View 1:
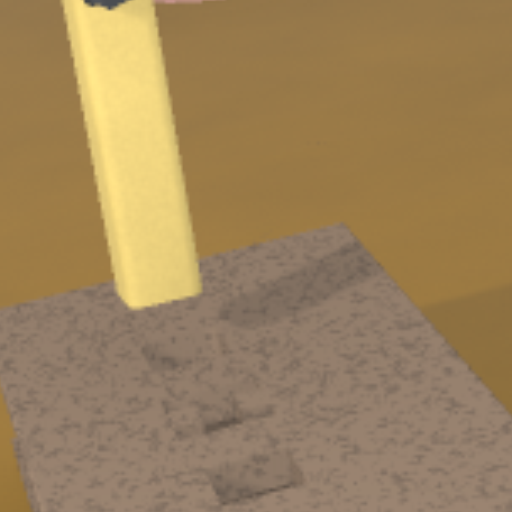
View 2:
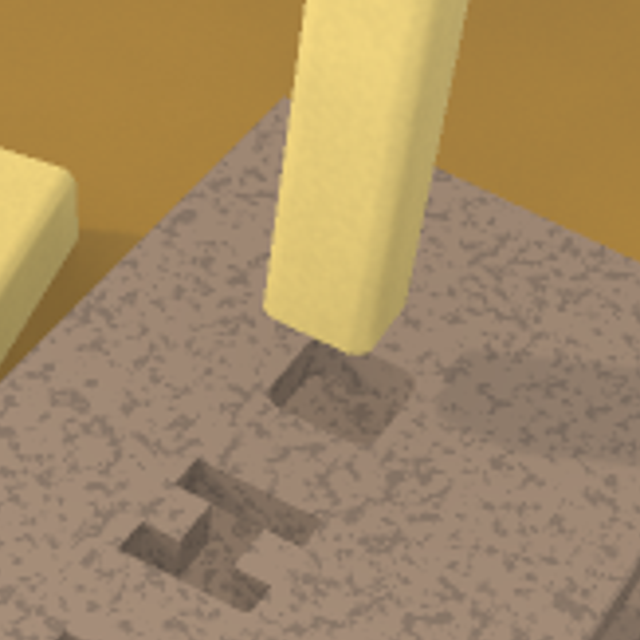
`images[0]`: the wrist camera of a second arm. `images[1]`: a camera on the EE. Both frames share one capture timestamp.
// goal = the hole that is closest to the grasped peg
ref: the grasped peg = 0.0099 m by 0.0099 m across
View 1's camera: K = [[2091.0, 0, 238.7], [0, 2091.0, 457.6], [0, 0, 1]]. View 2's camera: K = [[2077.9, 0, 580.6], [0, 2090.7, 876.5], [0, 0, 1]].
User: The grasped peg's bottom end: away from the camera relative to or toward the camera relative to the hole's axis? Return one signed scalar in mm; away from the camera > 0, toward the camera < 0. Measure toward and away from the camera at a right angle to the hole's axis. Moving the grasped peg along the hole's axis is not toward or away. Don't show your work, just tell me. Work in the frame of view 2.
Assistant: 0.9

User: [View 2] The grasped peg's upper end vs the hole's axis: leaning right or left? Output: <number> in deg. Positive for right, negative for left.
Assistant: 3

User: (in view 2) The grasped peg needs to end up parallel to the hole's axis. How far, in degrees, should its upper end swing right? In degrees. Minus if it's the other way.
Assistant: -3
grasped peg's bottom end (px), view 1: (159, 291)
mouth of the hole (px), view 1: (185, 349)
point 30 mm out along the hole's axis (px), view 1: (139, 131)
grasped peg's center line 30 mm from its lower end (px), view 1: (118, 62)
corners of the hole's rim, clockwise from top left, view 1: (138, 345), (215, 325), (233, 353), (153, 374)
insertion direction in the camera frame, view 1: [0.18, 0.88, 0.44]
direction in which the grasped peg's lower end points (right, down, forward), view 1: [0.15, 0.91, 0.39]
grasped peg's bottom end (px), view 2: (335, 303)
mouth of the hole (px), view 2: (343, 389)
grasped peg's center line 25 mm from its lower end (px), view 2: (381, 40)
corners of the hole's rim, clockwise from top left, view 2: (320, 328), (425, 379), (367, 451), (259, 398)
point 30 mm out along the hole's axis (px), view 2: (376, 95)
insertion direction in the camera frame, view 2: [-0.18, 0.54, 0.82]
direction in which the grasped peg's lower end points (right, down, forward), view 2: [-0.23, 0.56, 0.79]
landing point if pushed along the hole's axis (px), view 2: (327, 379)
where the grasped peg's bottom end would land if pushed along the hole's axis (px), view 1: (172, 351)
